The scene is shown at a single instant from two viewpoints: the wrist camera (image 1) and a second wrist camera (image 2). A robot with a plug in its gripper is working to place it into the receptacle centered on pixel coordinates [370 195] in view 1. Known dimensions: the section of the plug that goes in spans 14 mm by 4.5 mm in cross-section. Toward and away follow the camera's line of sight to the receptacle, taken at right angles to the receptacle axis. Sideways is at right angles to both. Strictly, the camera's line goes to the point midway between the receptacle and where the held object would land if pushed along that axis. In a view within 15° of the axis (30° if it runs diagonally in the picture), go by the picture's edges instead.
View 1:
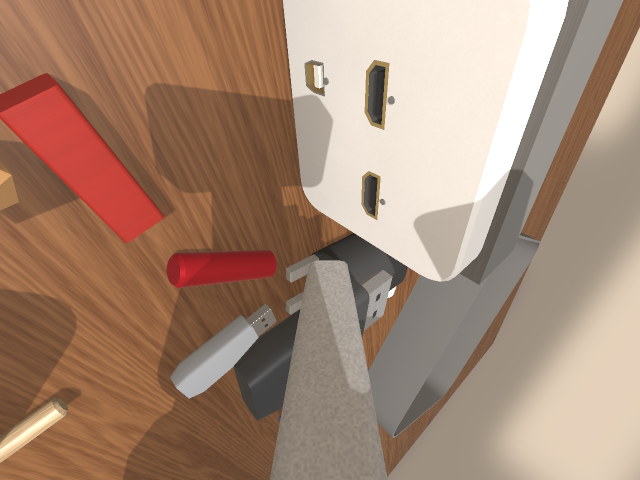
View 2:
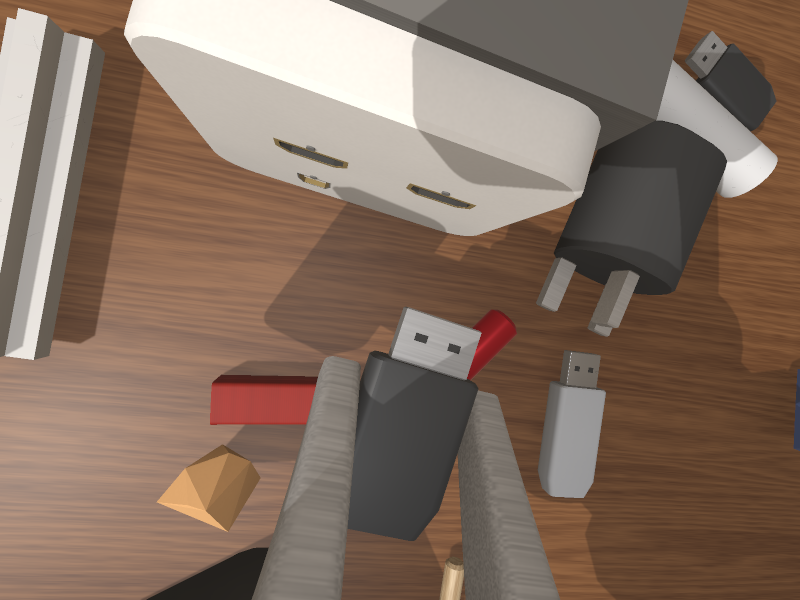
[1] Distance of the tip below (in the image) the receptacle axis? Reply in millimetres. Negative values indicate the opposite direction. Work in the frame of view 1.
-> 23
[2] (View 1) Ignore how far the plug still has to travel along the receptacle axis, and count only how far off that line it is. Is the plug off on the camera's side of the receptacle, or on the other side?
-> the camera's side
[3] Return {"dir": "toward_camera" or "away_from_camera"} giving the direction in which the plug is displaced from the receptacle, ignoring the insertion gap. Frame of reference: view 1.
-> {"dir": "toward_camera"}
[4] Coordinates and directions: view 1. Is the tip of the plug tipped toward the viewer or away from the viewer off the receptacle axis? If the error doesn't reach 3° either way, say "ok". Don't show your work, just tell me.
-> ok
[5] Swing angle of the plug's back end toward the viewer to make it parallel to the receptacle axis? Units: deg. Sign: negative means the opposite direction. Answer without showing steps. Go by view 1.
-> -2
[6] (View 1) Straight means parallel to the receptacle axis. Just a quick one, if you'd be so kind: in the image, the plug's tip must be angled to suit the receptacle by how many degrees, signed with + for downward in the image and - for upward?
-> -2°
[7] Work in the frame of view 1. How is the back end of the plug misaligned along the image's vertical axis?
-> Tilted up
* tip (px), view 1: [381, 290]
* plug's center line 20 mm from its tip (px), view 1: [318, 339]
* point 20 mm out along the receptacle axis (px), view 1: [325, 222]
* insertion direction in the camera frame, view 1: [0.74, -0.47, 0.48]
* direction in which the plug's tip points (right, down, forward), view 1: [0.75, -0.43, 0.51]
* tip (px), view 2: [441, 318]
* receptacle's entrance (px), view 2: [439, 197]
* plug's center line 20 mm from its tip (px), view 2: [405, 427]
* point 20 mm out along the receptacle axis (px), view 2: [417, 276]
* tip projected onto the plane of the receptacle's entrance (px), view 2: [483, 163]
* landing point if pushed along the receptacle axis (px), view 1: [448, 235]
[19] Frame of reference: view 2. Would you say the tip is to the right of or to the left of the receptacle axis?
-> right
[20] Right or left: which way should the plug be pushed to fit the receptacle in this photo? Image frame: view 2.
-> It should be pushed to the left.
